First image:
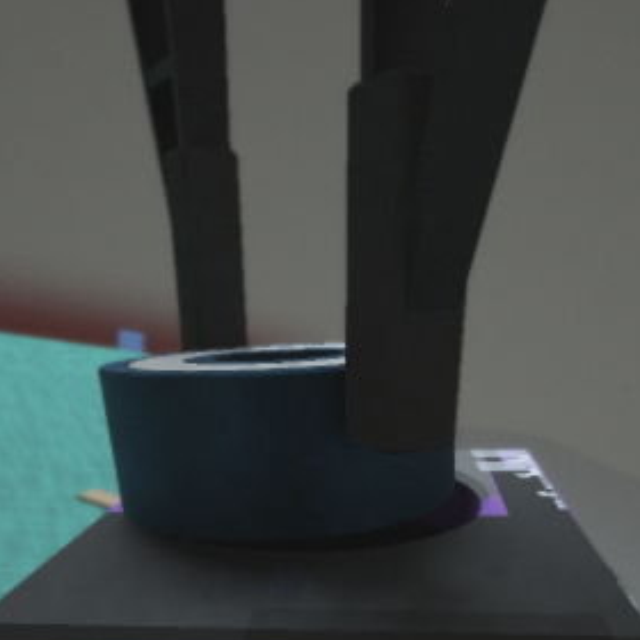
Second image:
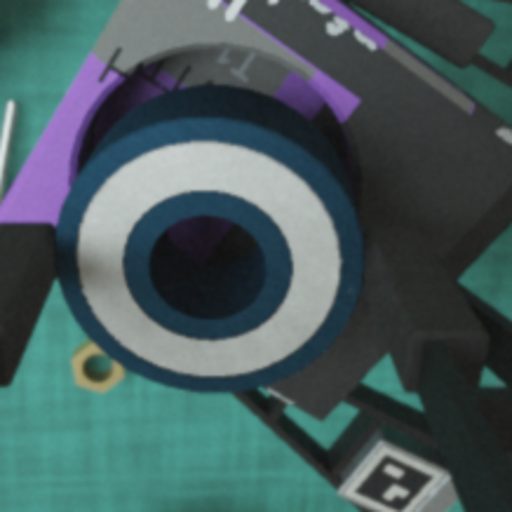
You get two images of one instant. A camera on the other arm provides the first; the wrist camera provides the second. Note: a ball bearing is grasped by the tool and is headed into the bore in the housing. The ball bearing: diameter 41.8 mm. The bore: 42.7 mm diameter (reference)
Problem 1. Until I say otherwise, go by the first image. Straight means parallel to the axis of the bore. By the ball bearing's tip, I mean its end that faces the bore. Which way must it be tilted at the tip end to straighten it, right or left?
left

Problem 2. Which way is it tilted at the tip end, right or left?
right

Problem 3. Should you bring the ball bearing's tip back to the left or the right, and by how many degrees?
The left, 1.5°

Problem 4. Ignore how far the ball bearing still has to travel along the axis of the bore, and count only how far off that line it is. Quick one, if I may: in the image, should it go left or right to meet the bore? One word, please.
right

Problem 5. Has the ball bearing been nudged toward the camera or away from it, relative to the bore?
Toward it

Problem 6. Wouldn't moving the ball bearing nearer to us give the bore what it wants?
No

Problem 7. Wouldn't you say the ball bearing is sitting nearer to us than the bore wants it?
Yes

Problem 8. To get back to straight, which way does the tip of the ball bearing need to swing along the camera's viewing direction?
Away from the camera

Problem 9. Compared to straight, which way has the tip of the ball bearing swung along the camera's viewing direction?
Toward the camera

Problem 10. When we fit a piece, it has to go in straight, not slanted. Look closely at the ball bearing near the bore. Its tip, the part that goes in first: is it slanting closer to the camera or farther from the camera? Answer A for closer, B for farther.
A
